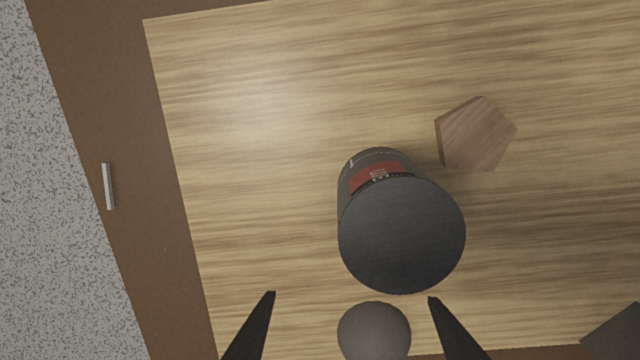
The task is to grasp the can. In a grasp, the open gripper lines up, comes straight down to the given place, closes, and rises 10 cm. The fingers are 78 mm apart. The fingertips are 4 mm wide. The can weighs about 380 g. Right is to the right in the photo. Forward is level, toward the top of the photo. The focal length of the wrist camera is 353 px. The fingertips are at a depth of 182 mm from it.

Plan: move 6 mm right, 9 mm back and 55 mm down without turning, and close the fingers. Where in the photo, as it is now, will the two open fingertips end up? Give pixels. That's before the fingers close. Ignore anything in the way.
(298, 260) and (415, 264)

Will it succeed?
No
